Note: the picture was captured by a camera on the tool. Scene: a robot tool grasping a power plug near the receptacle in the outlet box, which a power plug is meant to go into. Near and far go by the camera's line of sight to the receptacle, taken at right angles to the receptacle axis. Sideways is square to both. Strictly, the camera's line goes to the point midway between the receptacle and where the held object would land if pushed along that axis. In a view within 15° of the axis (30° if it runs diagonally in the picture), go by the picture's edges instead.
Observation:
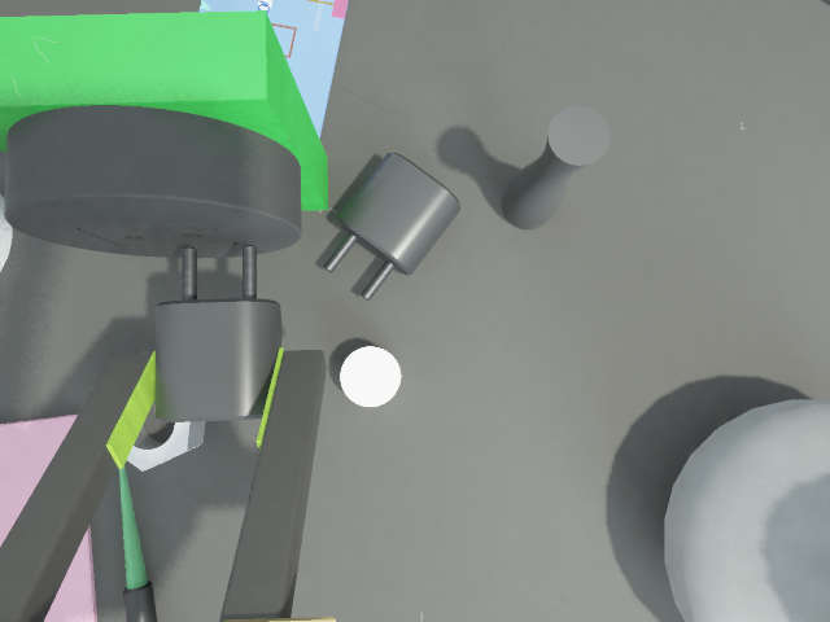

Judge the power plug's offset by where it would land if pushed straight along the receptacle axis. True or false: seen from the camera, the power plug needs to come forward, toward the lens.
False
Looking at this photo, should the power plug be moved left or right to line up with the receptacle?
It should be moved left.
